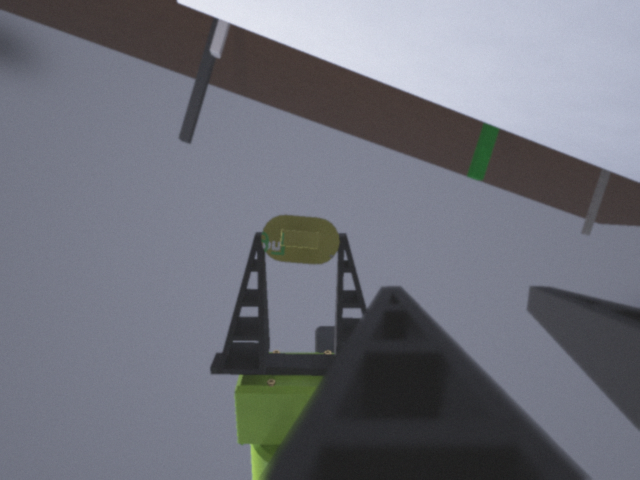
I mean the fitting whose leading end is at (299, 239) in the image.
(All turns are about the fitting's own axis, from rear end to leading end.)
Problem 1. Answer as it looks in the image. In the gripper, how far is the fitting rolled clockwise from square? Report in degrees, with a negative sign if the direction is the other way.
+4

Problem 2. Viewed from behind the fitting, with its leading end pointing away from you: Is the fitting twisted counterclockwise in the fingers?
yes
